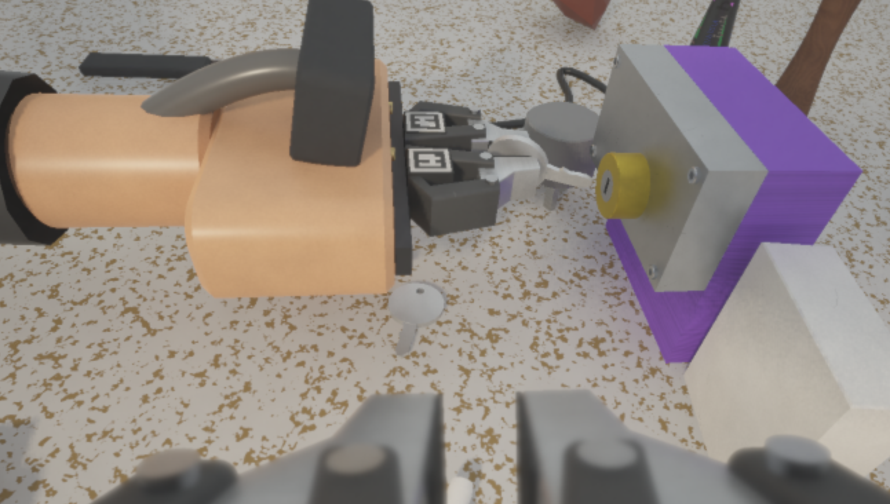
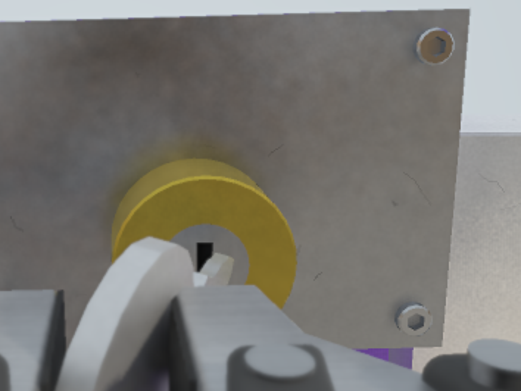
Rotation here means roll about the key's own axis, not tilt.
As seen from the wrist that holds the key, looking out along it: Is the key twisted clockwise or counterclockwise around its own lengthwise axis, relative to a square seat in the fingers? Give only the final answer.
clockwise
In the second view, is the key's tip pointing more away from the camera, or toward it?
away
